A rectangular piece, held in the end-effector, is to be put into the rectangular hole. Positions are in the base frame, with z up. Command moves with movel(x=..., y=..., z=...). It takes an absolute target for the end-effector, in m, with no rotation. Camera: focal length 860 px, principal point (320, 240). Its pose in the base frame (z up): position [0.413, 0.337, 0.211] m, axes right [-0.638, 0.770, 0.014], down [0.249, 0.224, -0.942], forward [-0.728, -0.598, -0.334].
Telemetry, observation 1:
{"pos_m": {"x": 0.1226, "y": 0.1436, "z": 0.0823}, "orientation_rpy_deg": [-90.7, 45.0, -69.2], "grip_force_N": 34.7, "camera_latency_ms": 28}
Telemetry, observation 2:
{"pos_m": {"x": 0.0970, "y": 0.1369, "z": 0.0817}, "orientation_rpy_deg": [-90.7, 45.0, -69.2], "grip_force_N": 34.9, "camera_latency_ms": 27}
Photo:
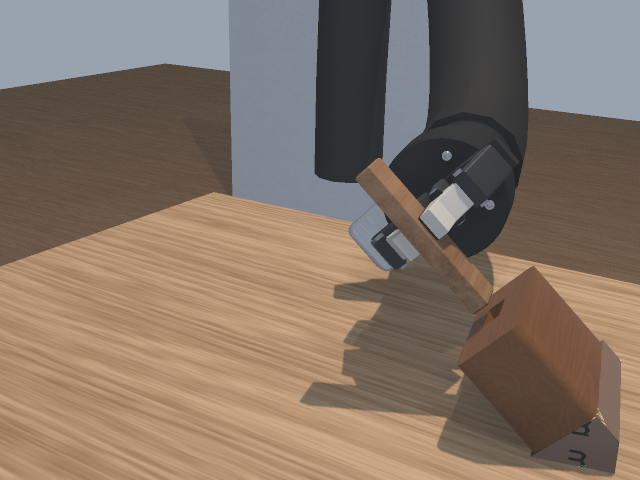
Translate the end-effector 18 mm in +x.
movel(x=0.1150, y=0.1369, z=0.0817)
